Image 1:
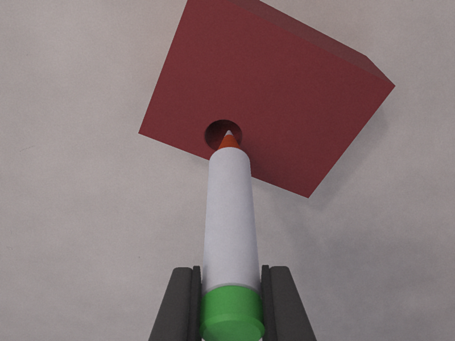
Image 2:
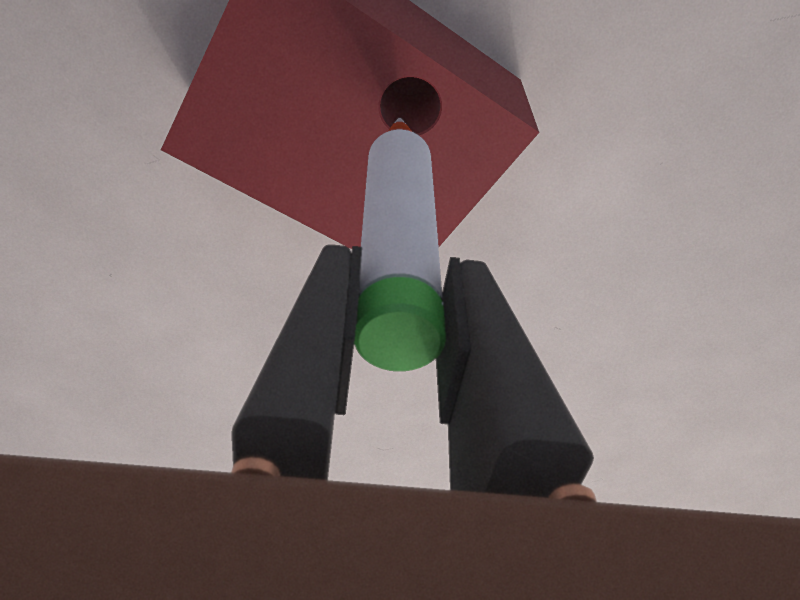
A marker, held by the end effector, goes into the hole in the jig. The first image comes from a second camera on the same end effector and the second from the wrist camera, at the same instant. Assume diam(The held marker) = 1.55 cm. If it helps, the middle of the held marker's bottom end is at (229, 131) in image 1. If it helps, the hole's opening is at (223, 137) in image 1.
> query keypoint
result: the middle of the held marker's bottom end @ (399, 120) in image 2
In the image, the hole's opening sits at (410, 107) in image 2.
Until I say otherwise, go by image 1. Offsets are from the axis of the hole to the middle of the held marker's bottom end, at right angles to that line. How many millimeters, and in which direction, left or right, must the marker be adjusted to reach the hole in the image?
2 mm, left
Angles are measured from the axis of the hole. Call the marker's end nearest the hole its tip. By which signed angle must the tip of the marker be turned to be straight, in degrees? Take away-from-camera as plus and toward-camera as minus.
+2.3°
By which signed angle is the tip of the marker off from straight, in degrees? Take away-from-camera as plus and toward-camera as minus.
-2.3°
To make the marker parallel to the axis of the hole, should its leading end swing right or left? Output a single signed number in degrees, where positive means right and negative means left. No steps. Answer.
0.2
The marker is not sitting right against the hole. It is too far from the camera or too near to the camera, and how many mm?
Too near to the camera, by 4 mm.
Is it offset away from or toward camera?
Toward
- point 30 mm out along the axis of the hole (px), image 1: (222, 177)
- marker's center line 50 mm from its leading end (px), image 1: (230, 214)
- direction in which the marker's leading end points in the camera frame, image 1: [0.00, -0.61, 0.79]
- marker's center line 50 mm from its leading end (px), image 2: (399, 216)
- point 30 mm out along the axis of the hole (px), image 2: (411, 161)
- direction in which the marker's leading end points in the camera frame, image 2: [0.00, -0.63, 0.78]
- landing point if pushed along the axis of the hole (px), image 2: (399, 118)
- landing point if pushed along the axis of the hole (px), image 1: (229, 129)
